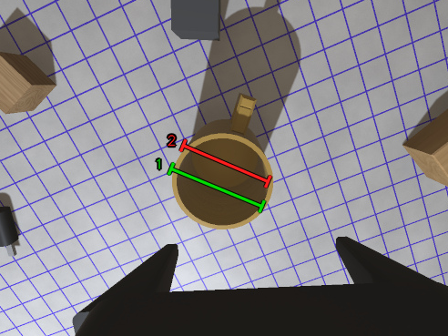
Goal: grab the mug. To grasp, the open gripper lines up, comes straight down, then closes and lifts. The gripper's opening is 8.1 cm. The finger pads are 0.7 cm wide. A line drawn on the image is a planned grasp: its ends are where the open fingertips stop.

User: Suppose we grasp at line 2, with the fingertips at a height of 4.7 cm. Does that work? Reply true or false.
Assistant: true
